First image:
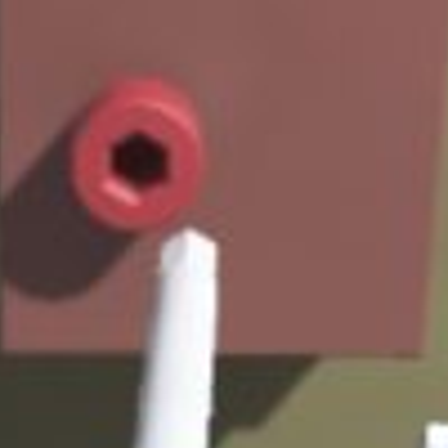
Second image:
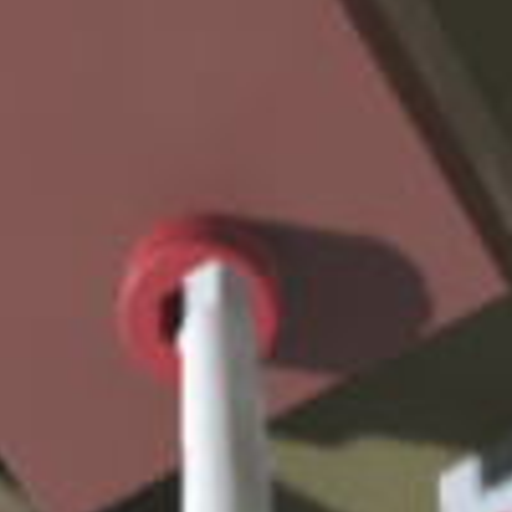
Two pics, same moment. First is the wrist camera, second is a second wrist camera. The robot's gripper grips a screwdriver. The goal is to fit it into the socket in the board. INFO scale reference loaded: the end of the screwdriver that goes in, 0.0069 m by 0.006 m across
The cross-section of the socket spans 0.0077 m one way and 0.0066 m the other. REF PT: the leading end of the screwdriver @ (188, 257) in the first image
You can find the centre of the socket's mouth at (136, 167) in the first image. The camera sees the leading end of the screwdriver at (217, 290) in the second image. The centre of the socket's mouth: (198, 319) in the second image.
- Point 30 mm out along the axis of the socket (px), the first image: (139, 251)
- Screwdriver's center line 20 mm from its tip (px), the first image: (181, 324)
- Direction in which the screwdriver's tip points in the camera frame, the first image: [0.07, -0.56, 0.83]
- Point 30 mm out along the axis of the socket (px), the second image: (183, 449)
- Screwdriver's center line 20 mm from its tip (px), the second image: (222, 386)
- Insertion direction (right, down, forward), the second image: [0.06, -0.52, 0.86]
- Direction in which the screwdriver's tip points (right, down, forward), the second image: [-0.01, -0.55, 0.84]
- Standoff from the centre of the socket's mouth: 13 mm
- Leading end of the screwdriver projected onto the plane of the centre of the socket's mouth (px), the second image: (222, 240)
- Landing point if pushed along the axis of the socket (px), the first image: (185, 221)
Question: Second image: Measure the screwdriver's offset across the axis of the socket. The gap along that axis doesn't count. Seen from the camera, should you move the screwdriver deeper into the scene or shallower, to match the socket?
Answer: Deeper
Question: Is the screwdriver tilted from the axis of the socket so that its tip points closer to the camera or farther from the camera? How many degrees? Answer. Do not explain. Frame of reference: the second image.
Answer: 2 degrees closer
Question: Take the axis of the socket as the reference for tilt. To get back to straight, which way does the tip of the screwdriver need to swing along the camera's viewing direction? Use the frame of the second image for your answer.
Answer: Away from the camera
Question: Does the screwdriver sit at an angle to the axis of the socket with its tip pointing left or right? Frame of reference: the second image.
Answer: Left
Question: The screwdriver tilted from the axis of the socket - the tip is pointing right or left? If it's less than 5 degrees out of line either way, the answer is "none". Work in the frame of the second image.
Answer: none
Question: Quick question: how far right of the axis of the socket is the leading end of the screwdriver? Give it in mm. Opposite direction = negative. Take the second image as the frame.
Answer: 2
